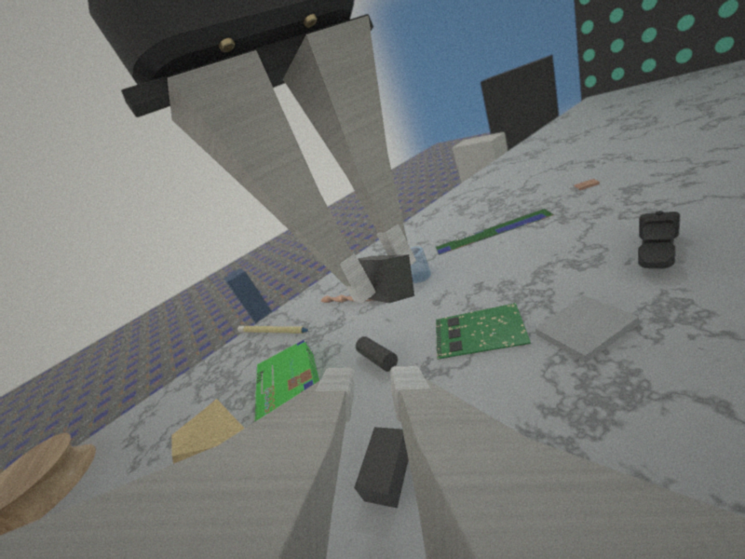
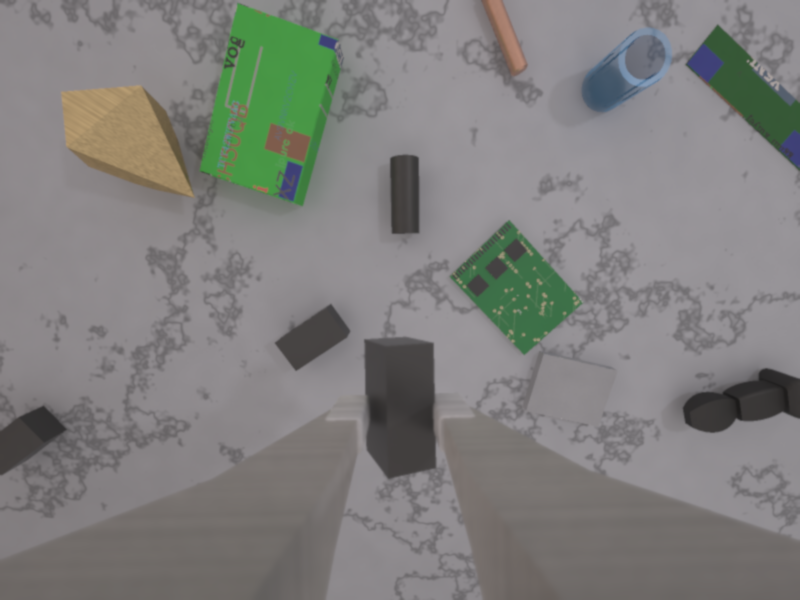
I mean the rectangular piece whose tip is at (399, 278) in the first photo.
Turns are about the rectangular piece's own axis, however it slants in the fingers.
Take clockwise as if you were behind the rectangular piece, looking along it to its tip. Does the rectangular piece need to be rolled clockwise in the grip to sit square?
Yes
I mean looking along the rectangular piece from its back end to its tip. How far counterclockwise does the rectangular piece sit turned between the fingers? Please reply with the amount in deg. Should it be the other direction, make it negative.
22
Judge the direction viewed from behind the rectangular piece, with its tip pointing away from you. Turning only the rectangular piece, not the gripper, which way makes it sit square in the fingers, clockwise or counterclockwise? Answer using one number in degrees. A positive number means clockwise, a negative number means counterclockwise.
22
